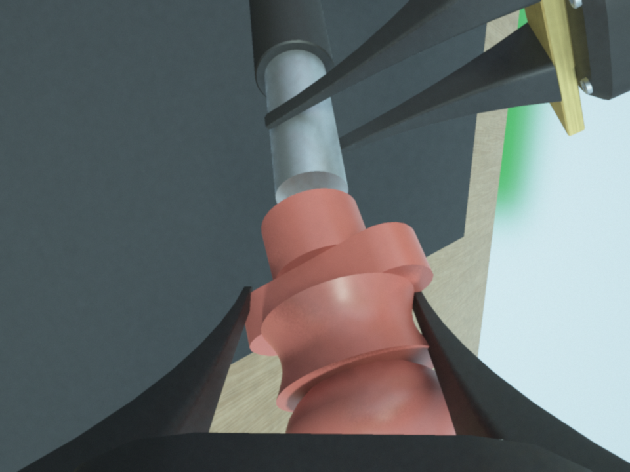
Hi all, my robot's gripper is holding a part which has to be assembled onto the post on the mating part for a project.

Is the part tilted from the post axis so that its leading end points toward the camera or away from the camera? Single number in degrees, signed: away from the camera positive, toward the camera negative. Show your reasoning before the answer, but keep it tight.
If it were straight, the part would be seen about 56° from end-on
It's seen about 56° from end-on
Its tail end leans 56 - 56 = 0°
Answer: 0
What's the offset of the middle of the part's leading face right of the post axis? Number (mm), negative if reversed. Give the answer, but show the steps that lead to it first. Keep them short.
Leading end at (309, 220), post at (312, 194)
Gap along the axis ≈ 9.7 mm
Pushed straight on, it lands at (306, 196)
Its miss has a component of 5.7 px left
Scale that way ≈ 3.01 px/mm
Offset = 5.7 / 3.01 = 1.9 mm
Answer: -1.9
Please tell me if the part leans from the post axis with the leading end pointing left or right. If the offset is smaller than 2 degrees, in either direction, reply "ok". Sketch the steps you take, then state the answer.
Leading end at (309, 220)
50 mm back along its center line: (355, 368)
If it were straight, that would be at (330, 373)
The difference has a component of 25.7 px right
At about 3.74 px/mm, that's 25.7 / 3.74 = 6.9 mm
Its tail end leans asin(6.9 / 50) = 8° that way, so its leading end points left
Answer: Left
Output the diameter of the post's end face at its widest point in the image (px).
73 px
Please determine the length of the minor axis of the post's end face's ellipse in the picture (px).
44 px
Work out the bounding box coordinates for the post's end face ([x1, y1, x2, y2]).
[275, 171, 348, 216]
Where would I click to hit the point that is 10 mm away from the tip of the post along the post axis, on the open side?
(315, 219)
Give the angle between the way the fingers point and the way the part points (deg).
44 degrees
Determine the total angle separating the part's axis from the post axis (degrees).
8 degrees
